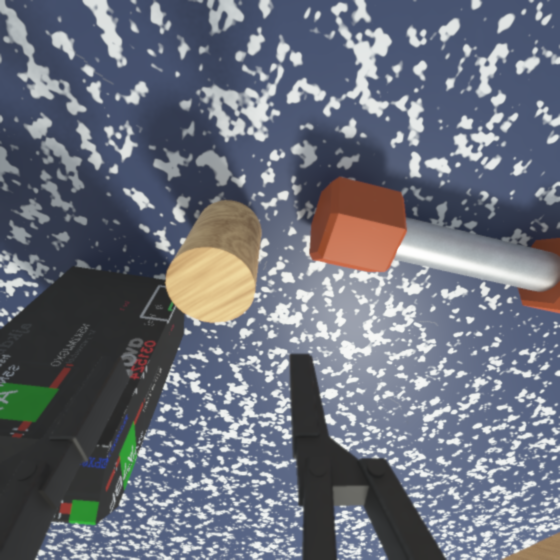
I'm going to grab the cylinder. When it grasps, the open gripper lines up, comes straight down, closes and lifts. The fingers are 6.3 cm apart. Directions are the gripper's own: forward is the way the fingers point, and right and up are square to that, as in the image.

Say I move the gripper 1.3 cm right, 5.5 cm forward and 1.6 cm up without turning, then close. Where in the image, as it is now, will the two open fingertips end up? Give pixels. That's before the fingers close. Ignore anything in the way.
(187, 261) and (310, 260)

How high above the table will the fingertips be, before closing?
4.2 cm

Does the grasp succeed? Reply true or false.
false

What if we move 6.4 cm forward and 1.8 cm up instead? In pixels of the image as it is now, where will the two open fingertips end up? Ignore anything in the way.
(166, 251) and (285, 250)

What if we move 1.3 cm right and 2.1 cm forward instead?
(173, 331) and (315, 329)

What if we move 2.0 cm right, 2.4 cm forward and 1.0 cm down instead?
(194, 342) and (329, 340)

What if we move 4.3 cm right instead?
(237, 365) and (400, 363)

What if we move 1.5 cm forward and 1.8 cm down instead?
(149, 370) and (288, 368)

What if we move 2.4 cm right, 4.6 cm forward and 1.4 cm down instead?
(213, 321) and (331, 319)

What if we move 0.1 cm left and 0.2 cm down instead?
(124, 370) and (286, 368)

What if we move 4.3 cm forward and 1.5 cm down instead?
(166, 327) and (286, 325)
